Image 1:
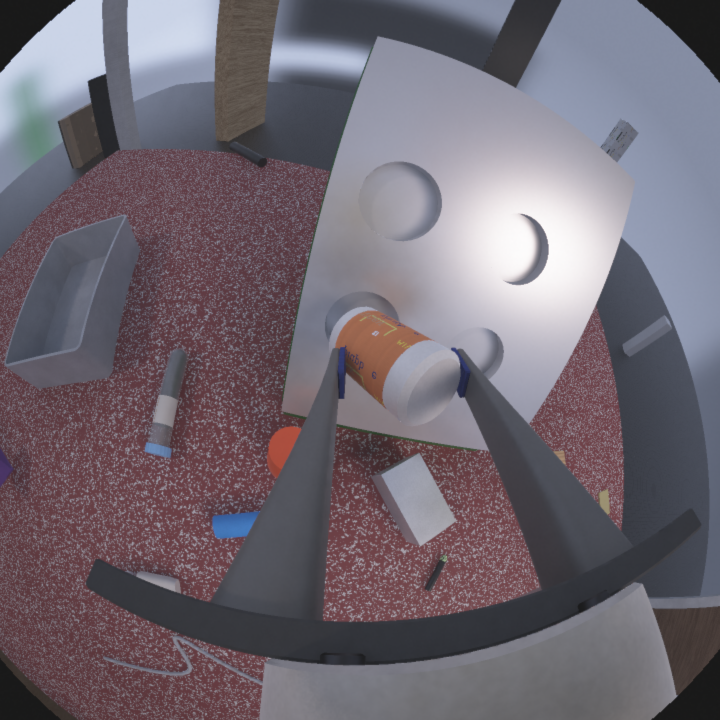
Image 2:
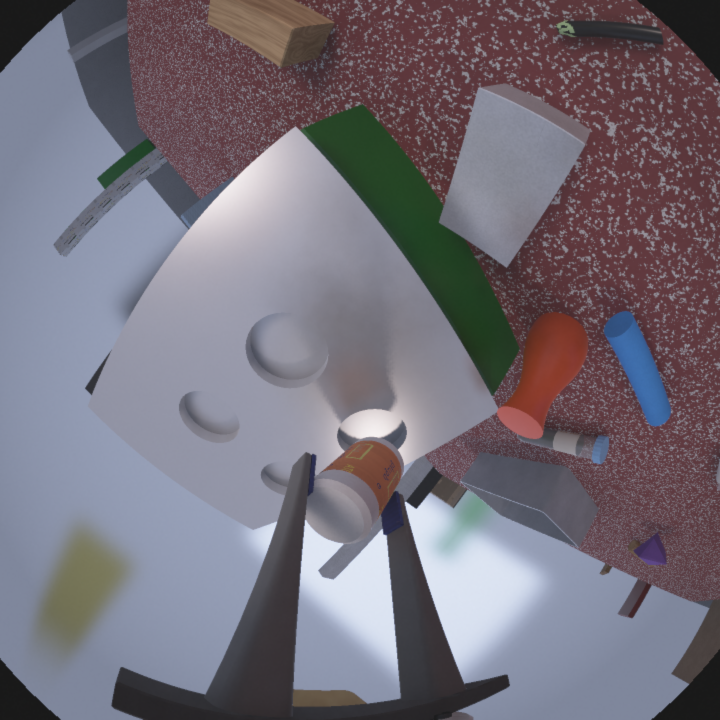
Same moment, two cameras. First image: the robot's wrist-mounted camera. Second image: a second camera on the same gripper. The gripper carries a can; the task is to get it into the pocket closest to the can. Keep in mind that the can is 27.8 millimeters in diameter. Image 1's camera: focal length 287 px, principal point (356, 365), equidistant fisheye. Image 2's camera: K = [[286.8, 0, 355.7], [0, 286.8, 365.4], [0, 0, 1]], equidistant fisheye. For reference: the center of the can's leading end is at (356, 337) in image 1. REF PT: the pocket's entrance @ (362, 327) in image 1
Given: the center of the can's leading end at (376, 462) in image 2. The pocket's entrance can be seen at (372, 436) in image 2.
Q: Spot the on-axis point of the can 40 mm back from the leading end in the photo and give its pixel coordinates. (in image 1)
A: (422, 383)
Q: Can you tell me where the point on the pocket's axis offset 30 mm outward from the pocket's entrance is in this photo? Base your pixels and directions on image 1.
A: (363, 357)
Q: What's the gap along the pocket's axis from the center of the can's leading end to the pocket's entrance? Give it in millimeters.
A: 15 mm
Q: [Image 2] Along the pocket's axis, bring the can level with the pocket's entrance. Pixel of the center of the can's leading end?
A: (374, 440)
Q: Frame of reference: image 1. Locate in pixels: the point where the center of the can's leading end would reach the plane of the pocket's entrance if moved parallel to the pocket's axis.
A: (356, 324)
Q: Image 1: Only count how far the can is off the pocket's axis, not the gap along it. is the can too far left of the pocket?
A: yes
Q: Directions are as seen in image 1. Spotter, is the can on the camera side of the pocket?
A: Yes
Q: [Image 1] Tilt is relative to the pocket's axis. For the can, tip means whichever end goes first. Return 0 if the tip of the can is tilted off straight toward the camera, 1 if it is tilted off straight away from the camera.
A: 0
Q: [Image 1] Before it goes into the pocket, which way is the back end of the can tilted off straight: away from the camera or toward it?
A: The back end is tilted 2° away from the camera.
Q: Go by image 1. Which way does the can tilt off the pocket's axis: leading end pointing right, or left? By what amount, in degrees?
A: Left, 33 degrees
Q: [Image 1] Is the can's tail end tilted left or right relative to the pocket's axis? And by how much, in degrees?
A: Right, 33 degrees
